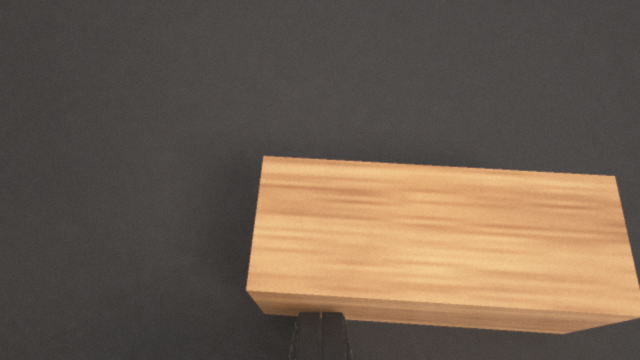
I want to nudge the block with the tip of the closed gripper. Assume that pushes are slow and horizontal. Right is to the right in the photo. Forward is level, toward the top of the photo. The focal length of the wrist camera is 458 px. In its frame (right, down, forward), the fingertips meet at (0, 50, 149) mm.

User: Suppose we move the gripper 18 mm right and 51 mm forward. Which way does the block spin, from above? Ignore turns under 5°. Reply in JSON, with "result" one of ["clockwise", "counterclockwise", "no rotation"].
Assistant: {"result": "clockwise"}

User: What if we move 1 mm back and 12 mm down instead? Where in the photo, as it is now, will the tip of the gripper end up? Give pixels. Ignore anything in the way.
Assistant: (320, 339)

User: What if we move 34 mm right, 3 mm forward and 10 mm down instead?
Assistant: (418, 327)

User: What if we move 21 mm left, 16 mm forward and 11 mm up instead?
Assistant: (254, 278)

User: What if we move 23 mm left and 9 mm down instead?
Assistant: (253, 336)
